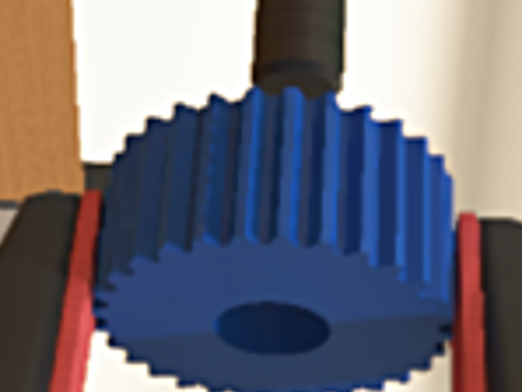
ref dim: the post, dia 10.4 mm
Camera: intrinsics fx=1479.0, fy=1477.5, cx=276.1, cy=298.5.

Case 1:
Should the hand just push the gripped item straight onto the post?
No. Tilt the gripped item's back end 7° away from the camera, pivoting on its leading end. Move the gripped item 1 mm right and 1 mm away from the camera. Then slide it straight on.
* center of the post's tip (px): (296, 91)
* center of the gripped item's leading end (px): (280, 190)
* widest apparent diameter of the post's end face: 79 px
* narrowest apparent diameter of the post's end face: 40 px
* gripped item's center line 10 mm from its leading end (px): (275, 274)
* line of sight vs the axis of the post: 60°
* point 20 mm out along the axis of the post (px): (287, 263)
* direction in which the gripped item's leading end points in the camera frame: [0.05, -0.88, 0.48]
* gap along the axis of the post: 12 mm
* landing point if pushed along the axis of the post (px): (286, 86)
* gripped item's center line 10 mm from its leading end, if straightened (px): (275, 279)
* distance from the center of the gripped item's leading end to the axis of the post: 1 mm
